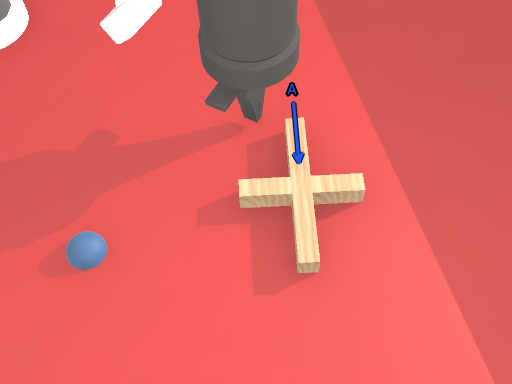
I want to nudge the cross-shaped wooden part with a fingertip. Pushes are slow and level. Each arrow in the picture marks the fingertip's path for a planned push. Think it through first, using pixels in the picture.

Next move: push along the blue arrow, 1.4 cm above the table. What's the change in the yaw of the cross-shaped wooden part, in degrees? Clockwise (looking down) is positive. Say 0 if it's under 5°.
Center of mass: [300, 190]
Path: [293, 103] to [298, 162]
The line of the push goes through the center of mass.
That leaves almost no lever to turn it.
Answer: 0
